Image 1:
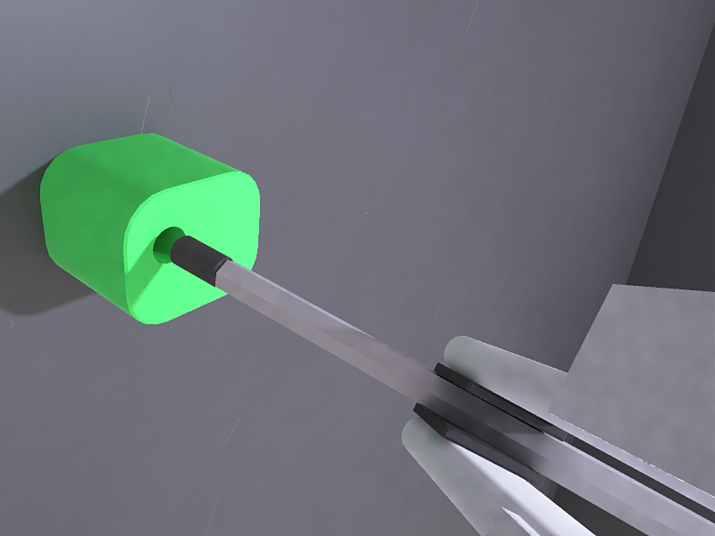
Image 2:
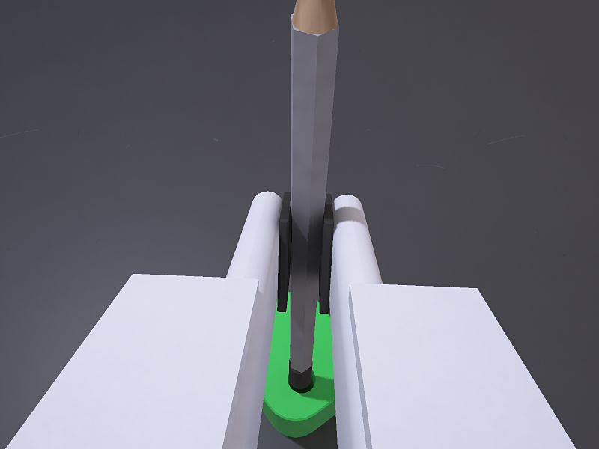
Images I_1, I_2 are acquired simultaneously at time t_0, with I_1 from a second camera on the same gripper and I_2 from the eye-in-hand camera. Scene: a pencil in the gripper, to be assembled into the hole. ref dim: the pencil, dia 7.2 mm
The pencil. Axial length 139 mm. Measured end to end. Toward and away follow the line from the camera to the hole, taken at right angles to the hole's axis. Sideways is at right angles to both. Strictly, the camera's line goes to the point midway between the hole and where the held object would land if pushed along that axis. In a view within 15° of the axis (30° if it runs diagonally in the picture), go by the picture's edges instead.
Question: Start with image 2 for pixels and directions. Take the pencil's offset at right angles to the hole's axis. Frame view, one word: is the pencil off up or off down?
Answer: down
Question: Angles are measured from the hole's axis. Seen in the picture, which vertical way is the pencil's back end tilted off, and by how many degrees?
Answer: Up, 8°
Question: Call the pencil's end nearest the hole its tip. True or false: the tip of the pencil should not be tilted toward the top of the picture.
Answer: False
